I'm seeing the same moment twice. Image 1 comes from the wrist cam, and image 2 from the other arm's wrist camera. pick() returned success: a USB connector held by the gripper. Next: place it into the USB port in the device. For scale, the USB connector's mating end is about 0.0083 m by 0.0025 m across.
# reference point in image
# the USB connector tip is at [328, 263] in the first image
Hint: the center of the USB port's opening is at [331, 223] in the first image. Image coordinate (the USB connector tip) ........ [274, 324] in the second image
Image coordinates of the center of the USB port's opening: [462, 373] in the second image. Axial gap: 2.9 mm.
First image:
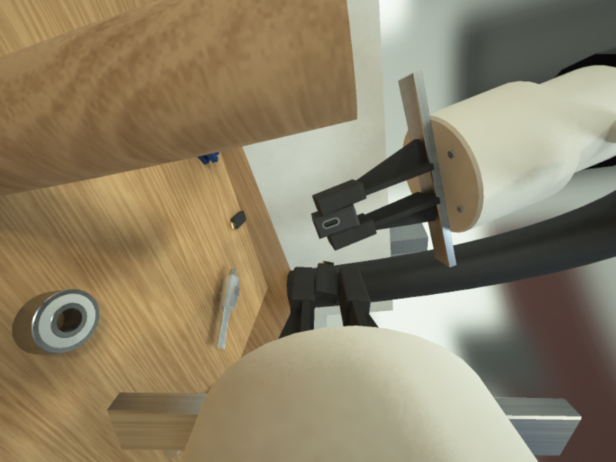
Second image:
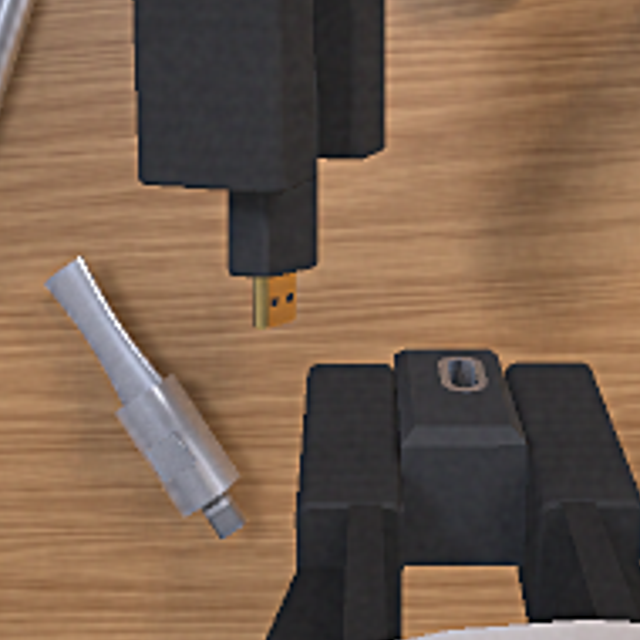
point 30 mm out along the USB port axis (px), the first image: [337, 242]
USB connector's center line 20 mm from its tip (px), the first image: [326, 280]
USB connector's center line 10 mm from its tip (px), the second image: [274, 248]
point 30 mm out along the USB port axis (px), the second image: [466, 133]
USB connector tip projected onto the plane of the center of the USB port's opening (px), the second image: [274, 345]
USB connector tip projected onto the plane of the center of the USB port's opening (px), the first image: [327, 260]

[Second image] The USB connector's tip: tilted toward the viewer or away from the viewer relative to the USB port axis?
toward

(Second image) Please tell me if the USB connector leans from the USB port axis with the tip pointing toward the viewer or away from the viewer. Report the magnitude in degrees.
toward, 8.8°

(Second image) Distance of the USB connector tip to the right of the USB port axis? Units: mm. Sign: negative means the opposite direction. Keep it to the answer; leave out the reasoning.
-24

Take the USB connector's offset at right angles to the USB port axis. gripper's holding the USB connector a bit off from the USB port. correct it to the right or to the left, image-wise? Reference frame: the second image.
to the right

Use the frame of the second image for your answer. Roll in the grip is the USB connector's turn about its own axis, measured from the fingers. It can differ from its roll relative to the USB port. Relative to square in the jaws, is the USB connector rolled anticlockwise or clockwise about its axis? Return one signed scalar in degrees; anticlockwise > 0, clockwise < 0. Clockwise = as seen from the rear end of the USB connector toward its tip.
-7.8

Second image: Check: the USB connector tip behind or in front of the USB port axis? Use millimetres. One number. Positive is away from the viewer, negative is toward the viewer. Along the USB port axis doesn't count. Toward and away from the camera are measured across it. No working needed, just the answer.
10

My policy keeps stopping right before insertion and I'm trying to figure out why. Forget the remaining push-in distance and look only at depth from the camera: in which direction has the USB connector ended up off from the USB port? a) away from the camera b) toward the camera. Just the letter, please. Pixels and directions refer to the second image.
a

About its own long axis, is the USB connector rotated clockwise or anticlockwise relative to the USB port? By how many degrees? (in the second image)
clockwise, 29.0°

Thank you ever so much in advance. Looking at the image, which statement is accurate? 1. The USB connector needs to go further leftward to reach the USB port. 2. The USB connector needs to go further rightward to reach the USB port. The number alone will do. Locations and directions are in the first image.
2
